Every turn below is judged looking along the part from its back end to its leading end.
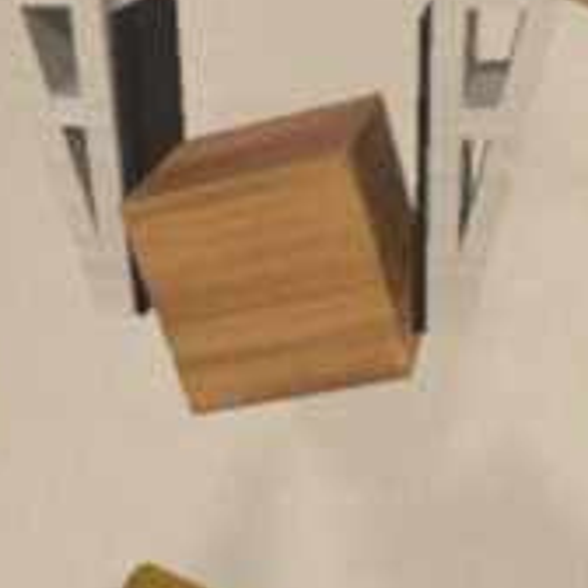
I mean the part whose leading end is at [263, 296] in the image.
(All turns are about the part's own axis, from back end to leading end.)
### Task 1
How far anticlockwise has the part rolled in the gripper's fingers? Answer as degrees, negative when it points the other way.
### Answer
-15
